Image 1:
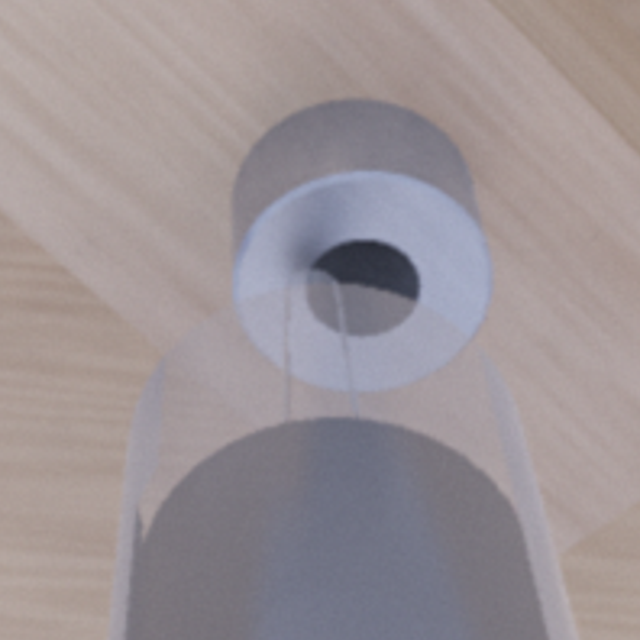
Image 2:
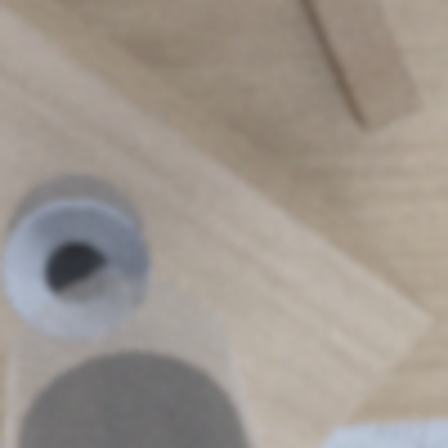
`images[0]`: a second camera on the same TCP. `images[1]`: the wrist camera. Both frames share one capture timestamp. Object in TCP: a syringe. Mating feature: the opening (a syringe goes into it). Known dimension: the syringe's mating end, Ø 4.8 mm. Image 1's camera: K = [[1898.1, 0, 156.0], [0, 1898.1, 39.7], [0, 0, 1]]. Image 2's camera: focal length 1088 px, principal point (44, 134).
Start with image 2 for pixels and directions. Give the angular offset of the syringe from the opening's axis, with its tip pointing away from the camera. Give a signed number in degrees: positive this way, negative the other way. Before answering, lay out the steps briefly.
Tip at (107, 279)
30 mm back along its center line: (127, 427)
If it were straight, that would be at (119, 401)
The difference has a component of 26.9 px further from the camera
At about 9.59 px/mm, that's 26.9 / 9.59 = 2.8 mm
Its tail end leans asin(2.8 / 30) = 5° that way, so its tip points nearer to the camera
=> -5

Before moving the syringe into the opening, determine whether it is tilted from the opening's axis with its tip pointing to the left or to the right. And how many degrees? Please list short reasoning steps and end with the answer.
Tip at (107, 279)
30 mm back along its center line: (127, 427)
If it were straight, that would be at (119, 401)
The difference has a component of 6.7 px to the right
At about 10.64 px/mm, that's 6.7 / 10.64 = 0.6 mm
Its tail end leans asin(0.6 / 30) = 1° that way, so its tip points to the left
=> left, 1 deg
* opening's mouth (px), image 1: (362, 288)
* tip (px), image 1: (311, 294)
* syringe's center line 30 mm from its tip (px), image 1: (331, 550)
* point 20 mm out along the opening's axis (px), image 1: (385, 467)
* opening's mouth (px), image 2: (76, 272)
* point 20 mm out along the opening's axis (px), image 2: (78, 344)
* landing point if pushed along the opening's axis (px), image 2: (107, 273)
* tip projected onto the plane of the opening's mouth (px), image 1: (310, 279)

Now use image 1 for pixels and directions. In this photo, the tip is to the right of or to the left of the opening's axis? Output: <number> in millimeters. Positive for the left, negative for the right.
3.6

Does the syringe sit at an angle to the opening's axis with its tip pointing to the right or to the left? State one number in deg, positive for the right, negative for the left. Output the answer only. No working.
0
